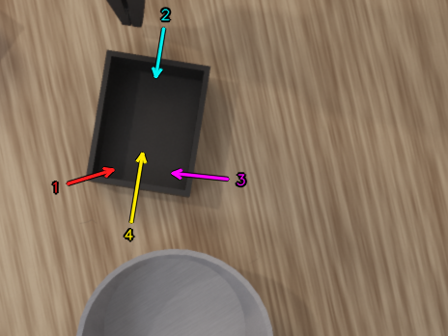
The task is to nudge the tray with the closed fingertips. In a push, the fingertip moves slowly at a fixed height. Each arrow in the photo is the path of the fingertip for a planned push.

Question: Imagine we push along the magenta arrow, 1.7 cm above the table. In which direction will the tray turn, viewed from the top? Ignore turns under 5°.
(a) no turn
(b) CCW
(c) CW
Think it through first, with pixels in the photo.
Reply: The push goes from [227, 179] to [173, 173].
In the photo, it goes mostly left.
The center of mass is at [149, 127].
The push's line passes below the center of mass.
Pushing left, below the center of mass, turns it clockwise.
Answer: c
